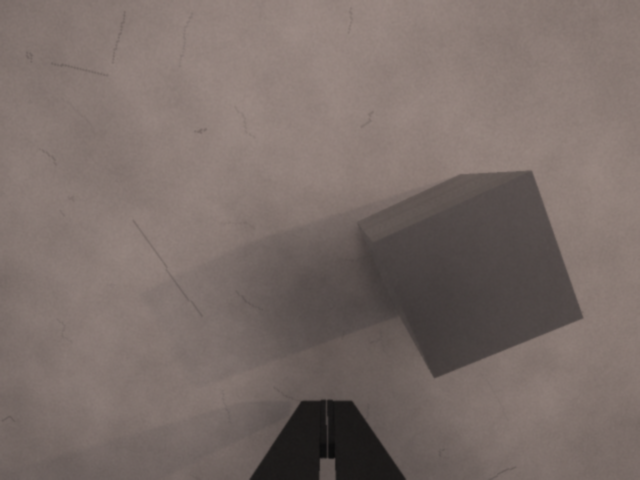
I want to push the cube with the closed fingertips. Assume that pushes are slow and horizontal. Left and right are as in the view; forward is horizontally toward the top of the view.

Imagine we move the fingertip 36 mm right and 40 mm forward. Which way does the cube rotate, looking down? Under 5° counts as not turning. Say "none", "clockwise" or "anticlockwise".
anticlockwise

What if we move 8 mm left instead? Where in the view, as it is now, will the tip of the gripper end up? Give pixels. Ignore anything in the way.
(304, 406)

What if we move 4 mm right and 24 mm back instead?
(336, 466)

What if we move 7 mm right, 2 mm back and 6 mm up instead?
(347, 424)
